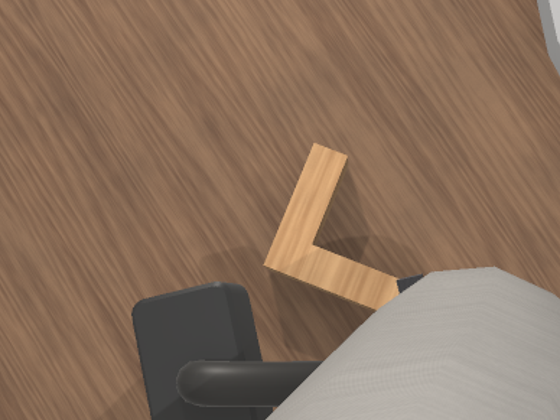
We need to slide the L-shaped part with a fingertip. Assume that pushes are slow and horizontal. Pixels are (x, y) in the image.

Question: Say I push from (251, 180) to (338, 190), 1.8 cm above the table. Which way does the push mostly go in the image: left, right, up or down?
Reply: right

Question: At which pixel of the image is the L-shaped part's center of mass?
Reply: (332, 247)

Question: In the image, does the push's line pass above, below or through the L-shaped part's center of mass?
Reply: Above it

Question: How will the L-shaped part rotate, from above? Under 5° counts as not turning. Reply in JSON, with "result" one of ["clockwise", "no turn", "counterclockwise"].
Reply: {"result": "clockwise"}
